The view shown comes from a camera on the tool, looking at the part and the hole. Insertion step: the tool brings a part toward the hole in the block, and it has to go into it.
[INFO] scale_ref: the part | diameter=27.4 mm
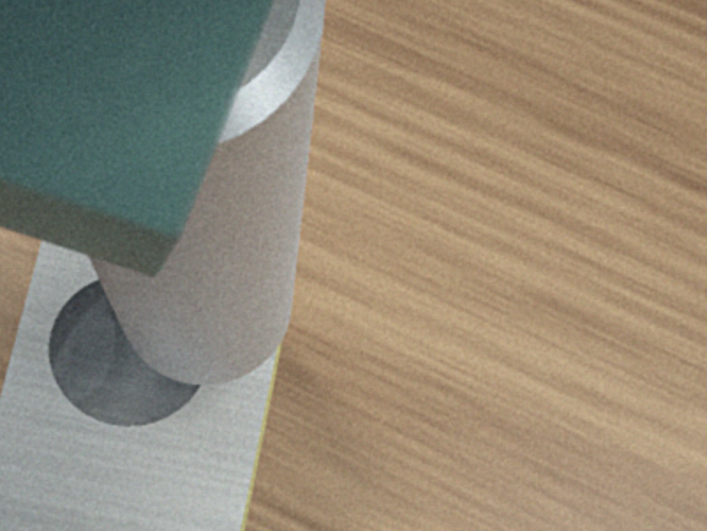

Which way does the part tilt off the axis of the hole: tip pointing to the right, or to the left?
right
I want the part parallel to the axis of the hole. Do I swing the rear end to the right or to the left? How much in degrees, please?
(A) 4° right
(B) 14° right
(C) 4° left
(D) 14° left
A
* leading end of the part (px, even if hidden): (206, 306)
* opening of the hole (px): (129, 348)
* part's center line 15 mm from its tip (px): (199, 267)
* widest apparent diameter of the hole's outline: 161 px
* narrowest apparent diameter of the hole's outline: 152 px
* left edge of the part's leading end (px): (134, 315)
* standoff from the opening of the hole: 20.3 mm
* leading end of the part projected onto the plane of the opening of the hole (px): (205, 346)
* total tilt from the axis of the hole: 4°
